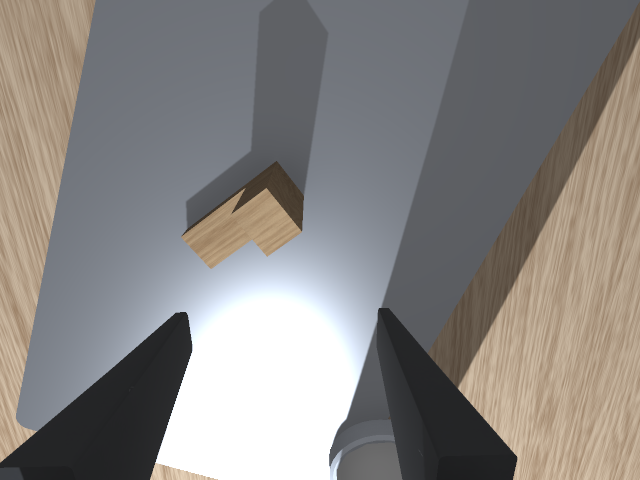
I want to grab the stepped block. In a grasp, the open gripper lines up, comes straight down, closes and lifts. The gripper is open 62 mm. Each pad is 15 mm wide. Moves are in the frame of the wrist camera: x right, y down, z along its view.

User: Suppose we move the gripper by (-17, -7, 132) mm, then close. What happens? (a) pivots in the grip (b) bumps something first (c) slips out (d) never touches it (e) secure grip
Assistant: d

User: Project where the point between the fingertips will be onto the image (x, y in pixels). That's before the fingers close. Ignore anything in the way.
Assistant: (275, 274)

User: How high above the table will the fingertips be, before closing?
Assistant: 46 mm

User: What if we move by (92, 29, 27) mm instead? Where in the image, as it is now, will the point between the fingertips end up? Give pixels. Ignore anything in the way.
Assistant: (523, 387)

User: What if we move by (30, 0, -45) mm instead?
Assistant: (401, 370)

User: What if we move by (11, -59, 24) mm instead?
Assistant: (317, 164)

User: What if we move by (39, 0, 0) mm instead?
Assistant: (401, 328)
